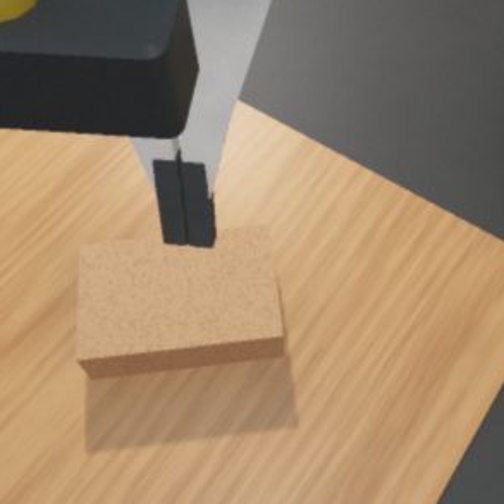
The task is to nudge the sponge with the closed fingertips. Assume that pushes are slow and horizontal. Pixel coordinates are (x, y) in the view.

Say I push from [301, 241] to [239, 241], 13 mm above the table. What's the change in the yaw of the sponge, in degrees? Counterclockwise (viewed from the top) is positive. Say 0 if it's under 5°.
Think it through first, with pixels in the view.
In the view, it goes mostly left.
The center of mass is at [182, 300].
The push's line passes above the center of mass.
Pushing left, above the center of mass, turns it counterclockwise.
Answer: 16
